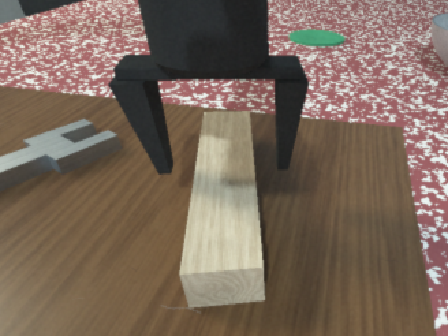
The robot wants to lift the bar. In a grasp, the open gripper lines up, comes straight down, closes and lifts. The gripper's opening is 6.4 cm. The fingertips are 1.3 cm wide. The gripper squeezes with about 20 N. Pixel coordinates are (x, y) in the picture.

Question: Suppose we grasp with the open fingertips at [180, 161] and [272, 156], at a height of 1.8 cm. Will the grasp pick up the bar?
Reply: Yes.
